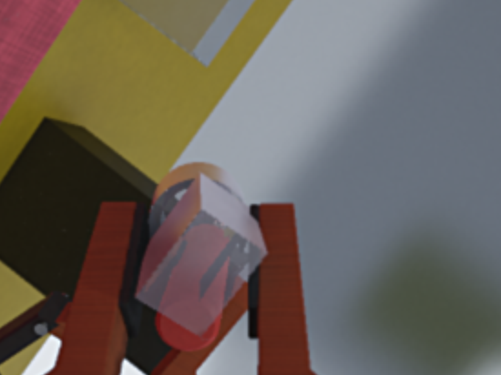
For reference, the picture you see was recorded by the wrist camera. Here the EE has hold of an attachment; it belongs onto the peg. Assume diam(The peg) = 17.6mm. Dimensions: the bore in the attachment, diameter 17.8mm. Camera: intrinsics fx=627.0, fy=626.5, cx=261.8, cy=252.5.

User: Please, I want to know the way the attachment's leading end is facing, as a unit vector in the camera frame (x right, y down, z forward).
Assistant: [-0.10, -0.35, 0.93]

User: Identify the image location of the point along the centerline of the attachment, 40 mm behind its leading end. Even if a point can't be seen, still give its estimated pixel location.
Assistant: (200,265)

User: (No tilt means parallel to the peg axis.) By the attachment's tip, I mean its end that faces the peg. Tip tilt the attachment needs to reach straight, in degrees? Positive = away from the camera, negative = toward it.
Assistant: -2°

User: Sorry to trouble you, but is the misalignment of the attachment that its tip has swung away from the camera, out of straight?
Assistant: Yes

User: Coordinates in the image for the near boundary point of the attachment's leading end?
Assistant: (210,163)

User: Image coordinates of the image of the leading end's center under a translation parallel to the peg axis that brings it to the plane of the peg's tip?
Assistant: (199,205)

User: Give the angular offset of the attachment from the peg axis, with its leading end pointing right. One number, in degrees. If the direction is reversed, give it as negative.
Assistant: -6

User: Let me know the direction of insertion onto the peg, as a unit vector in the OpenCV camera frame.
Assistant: [0.00, -0.36, 0.93]

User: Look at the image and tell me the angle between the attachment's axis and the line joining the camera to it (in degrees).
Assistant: 16°

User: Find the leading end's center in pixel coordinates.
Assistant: (199,206)

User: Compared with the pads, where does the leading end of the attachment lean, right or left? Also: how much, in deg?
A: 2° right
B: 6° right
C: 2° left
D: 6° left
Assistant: D

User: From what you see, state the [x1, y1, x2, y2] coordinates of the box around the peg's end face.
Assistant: [159, 300, 214, 349]

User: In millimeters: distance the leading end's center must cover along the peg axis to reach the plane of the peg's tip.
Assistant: 1 mm

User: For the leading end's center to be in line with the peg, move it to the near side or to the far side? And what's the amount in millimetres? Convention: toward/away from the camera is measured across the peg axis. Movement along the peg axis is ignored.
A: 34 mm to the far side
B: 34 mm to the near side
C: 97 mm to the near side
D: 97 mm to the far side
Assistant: A

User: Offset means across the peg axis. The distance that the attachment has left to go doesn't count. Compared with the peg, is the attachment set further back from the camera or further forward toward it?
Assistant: Further forward

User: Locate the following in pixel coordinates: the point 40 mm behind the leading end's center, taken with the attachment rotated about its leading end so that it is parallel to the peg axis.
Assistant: (178,267)

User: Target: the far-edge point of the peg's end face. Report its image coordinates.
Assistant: (180,348)

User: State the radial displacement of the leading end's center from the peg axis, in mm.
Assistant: 34 mm
